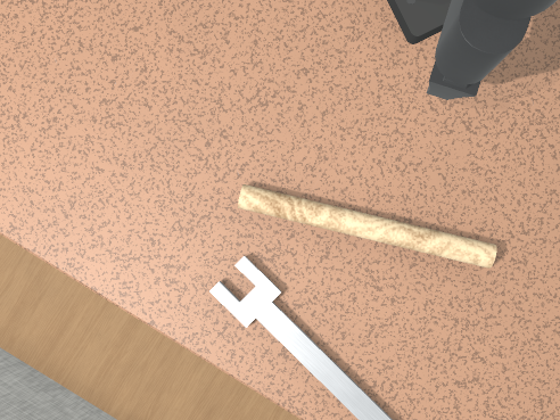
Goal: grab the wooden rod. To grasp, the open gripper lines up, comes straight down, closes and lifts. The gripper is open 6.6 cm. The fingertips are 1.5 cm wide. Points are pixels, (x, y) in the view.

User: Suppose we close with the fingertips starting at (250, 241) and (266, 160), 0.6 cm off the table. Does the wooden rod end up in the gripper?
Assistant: Yes.
